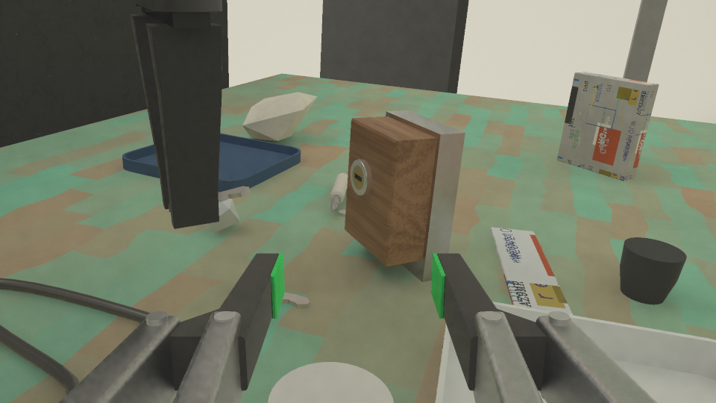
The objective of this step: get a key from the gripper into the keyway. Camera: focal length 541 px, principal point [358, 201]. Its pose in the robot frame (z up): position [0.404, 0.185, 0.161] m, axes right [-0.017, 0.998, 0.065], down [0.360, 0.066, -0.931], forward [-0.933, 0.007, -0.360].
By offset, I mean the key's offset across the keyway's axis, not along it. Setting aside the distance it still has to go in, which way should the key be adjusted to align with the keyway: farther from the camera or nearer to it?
Farther
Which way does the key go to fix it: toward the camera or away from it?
Away from the camera, 2.1 mm.
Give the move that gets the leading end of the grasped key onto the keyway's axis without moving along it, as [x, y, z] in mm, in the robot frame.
[-1.8, -1.0, -0.4]
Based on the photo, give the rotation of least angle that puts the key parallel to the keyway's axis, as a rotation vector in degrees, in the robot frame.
[-11, -6, 9]
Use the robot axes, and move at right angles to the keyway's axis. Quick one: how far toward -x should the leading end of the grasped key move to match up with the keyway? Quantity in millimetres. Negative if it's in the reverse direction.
1.8
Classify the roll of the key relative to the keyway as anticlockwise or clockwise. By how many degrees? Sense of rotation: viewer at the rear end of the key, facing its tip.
Can't tell exactly from this view: probably between 5° clockwise and 24° anticlockwise. A closer look or another angle would help.
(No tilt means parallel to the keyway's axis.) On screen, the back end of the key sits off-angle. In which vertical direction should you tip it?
Up
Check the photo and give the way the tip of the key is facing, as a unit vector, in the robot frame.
[-0.33, 0.92, 0.22]
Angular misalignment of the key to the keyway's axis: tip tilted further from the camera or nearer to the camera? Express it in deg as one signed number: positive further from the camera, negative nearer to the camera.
-13
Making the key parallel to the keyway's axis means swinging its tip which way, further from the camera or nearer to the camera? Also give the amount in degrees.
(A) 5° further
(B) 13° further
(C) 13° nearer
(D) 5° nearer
B
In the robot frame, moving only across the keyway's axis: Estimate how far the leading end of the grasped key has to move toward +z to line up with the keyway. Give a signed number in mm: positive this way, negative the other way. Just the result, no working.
-0.4
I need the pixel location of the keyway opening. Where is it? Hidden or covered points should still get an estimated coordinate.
[358, 177]
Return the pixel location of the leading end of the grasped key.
[249, 189]
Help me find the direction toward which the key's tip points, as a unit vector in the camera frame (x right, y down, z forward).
[0.94, -0.26, 0.23]
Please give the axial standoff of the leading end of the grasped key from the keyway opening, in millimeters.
66.5 mm
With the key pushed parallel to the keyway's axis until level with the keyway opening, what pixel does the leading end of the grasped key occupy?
[359, 178]
